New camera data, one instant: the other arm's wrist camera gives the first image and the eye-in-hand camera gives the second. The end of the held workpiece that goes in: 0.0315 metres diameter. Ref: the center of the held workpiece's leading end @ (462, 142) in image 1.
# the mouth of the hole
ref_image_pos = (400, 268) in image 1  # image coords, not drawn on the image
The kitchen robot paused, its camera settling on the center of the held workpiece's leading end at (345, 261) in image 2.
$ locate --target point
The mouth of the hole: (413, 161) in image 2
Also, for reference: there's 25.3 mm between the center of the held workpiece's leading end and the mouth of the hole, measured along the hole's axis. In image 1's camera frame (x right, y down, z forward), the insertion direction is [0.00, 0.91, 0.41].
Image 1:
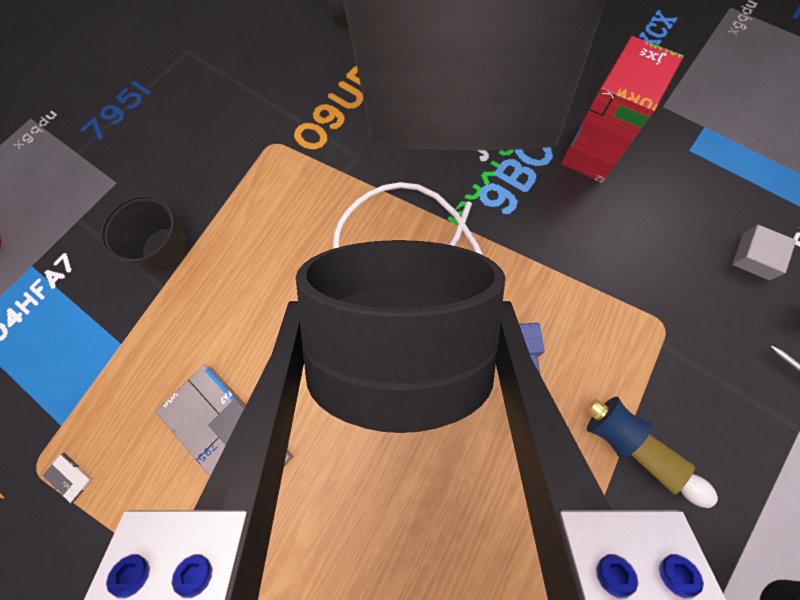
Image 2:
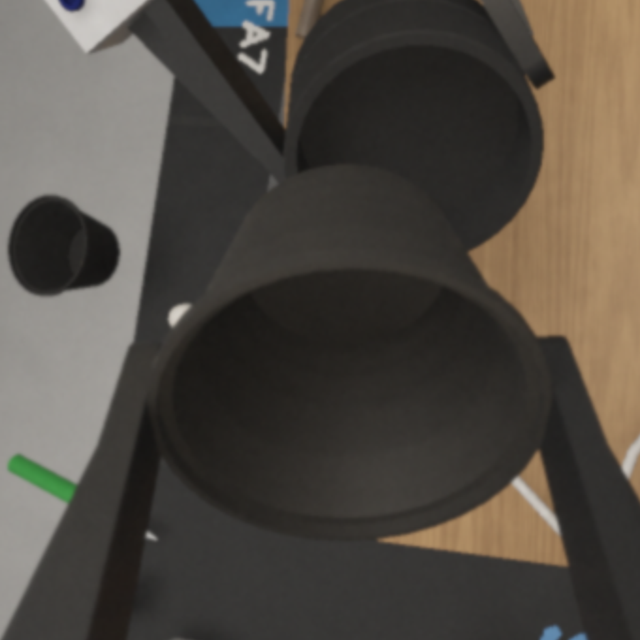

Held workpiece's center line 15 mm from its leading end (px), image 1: (468, 44)
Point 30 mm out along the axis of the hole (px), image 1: (401, 113)
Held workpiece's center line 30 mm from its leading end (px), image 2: (350, 413)
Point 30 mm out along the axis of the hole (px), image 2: (429, 267)
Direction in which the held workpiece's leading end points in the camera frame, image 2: [-0.02, -0.66, 0.75]
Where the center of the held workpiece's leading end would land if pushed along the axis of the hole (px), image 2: (343, 174)
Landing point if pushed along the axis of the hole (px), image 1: (454, 277)

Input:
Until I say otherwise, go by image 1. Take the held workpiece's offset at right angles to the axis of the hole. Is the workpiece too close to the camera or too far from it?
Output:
Too close

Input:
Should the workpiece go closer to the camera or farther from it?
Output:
Farther

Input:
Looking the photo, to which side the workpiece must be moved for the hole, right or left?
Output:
Left

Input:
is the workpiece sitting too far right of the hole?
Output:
yes

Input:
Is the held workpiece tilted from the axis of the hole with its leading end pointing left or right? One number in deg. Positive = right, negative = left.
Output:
0

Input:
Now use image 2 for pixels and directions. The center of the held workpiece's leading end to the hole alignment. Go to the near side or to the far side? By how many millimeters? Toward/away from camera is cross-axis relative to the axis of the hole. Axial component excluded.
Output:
Near side, 1.2 mm

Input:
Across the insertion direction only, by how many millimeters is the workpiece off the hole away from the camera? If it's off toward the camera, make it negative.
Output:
+1.2 mm
